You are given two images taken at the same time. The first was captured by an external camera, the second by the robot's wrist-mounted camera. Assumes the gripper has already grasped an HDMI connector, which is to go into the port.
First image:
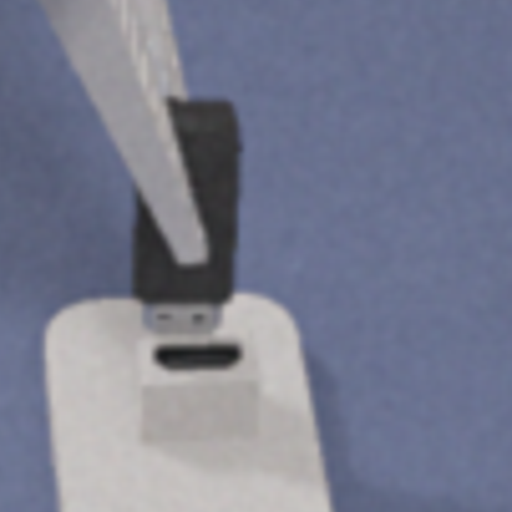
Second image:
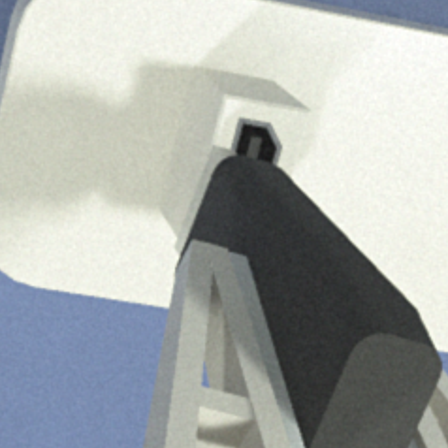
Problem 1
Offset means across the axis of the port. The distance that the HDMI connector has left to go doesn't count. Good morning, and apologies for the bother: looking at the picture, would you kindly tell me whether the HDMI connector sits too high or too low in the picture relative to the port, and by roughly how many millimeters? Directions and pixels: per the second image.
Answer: Too low, by 1.3 mm
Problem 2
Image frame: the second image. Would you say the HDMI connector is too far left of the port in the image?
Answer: Yes
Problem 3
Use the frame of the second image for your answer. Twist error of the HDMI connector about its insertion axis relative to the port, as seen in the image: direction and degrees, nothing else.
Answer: clockwise 6°
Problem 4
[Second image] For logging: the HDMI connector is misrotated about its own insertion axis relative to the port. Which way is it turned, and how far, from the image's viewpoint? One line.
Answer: clockwise 6 degrees
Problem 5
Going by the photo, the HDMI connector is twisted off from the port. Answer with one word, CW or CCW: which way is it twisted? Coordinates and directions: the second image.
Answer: CW
